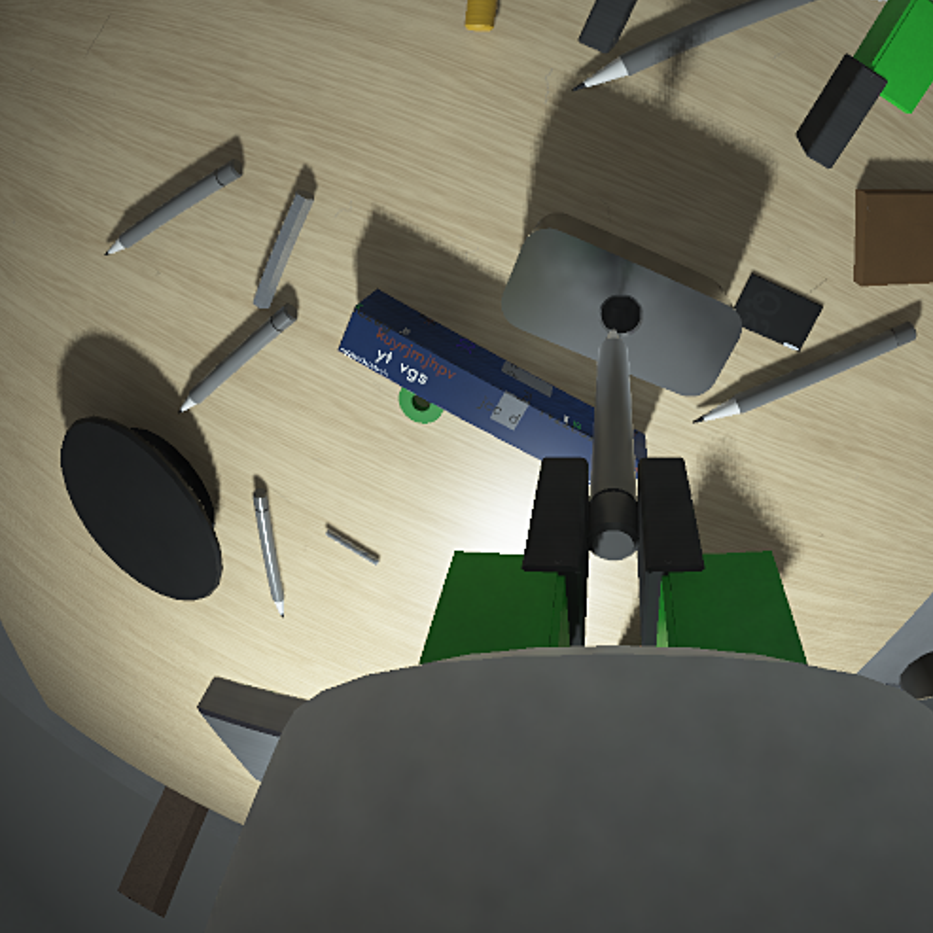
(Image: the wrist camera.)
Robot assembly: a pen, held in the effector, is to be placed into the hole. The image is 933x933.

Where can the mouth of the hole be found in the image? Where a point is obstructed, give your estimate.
(621, 315)

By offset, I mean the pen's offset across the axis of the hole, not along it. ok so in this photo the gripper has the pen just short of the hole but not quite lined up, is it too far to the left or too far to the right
too far to the left

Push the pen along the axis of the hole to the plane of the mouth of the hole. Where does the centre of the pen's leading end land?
(613, 321)

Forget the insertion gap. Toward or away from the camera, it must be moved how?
Toward the camera

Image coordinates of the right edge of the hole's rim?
(641, 315)

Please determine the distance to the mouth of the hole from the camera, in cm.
19.5 cm

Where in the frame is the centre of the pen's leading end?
(613, 328)
